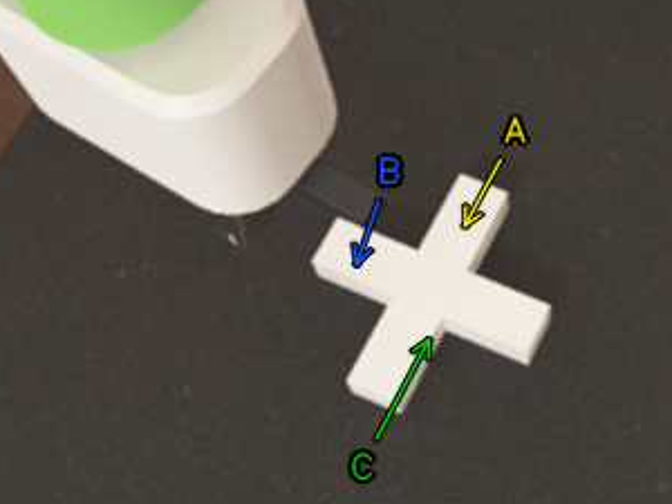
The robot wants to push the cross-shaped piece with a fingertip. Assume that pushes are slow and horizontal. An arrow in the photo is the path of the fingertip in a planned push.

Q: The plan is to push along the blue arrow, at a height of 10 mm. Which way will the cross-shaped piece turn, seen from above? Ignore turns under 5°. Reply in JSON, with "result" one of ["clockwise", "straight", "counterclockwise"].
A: {"result": "counterclockwise"}
